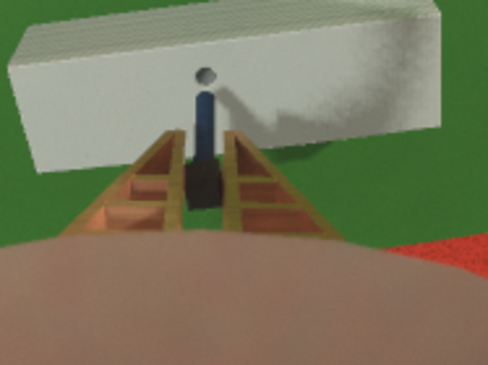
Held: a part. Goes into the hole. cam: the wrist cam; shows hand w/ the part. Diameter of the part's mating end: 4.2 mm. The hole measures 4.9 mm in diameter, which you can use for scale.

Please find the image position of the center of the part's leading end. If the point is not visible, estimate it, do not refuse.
(205, 98)
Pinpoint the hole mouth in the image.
(206, 77)
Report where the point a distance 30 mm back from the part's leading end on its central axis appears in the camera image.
(204, 174)
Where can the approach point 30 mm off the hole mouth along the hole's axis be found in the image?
(204, 145)
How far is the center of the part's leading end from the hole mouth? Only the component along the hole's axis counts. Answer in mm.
10 mm
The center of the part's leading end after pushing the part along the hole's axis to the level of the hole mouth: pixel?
(205, 76)
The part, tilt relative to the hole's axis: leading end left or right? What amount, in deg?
0°
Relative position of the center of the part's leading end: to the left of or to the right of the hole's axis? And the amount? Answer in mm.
0 mm
